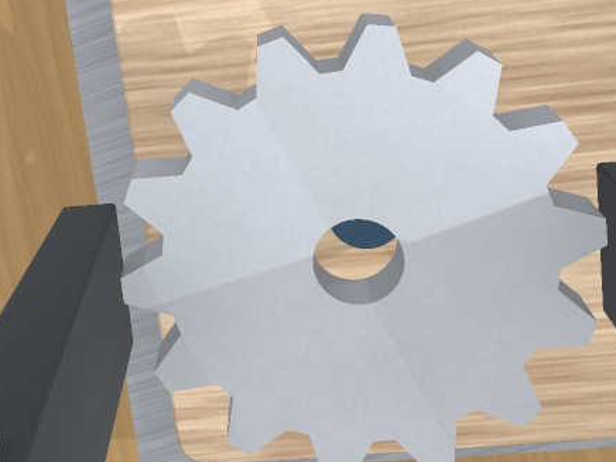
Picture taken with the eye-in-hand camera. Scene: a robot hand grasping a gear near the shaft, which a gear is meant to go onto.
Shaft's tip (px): x=367, y=218
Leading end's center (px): x=353, y=239
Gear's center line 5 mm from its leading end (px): x=356, y=254
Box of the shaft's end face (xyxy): [342, 195, 391, 240]
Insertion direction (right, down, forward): [0.11, -0.22, 0.97]
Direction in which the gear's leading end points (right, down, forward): [0.09, -0.19, 0.98]
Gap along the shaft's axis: 6.6 mm
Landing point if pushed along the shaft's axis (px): x=350, y=219

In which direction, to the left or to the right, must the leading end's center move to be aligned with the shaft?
Right

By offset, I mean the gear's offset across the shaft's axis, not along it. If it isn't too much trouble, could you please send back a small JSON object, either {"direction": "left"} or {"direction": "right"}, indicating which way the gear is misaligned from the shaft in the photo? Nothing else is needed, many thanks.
{"direction": "left"}

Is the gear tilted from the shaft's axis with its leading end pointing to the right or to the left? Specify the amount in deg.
Left, 1°

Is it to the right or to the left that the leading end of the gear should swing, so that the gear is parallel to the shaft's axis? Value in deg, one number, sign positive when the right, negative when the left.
1

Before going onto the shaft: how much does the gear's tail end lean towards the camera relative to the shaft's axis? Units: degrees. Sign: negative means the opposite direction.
1
